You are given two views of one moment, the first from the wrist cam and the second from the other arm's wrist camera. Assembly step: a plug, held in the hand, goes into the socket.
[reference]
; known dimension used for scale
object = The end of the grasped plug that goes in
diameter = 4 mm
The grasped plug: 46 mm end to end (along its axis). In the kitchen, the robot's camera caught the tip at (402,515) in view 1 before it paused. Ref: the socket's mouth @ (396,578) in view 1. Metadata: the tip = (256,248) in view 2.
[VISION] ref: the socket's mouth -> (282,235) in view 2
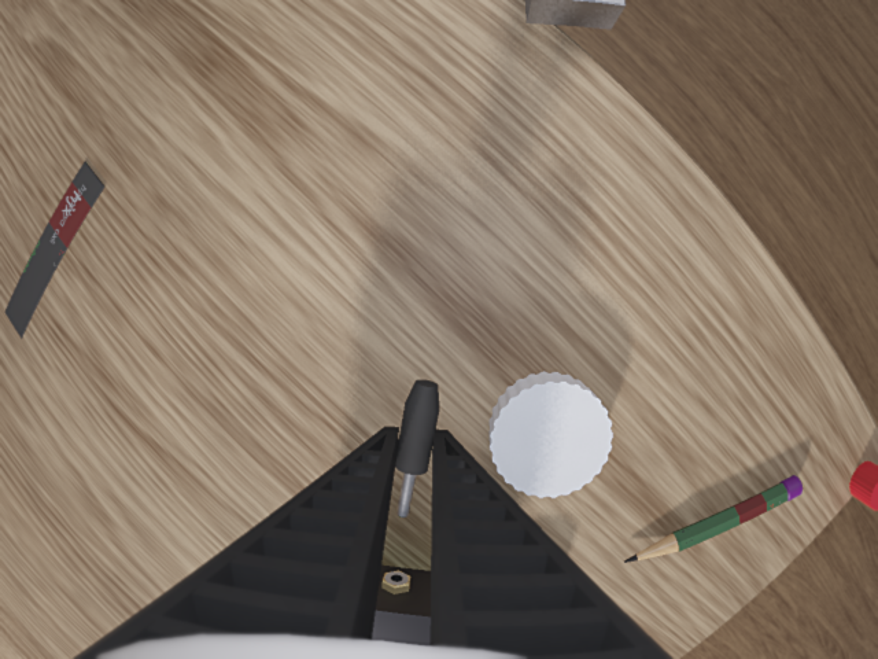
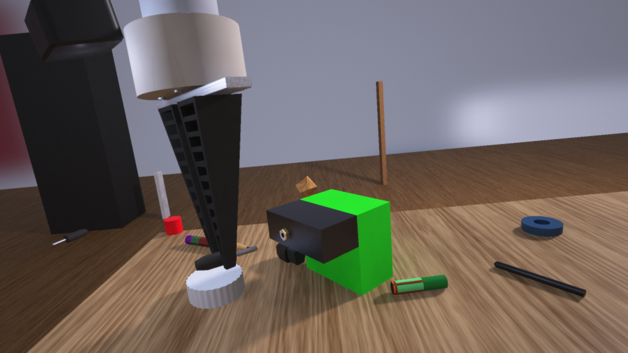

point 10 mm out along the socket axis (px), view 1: (397,554)
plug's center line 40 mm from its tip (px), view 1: (423,400)
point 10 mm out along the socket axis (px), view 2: (272,239)
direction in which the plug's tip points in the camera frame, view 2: [0.83, -0.16, 0.53]
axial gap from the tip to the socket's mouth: 24 mm
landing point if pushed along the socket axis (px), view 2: (282,237)
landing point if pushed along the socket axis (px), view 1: (399,574)

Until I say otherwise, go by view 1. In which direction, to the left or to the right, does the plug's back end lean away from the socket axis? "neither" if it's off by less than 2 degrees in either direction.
right

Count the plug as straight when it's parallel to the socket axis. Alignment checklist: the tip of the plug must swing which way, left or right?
right

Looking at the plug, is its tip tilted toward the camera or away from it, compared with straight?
away

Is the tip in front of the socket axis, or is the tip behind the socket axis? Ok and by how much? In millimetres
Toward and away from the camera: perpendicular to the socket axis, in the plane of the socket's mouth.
behind, 2 mm

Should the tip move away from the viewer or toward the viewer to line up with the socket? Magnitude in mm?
toward, 2 mm
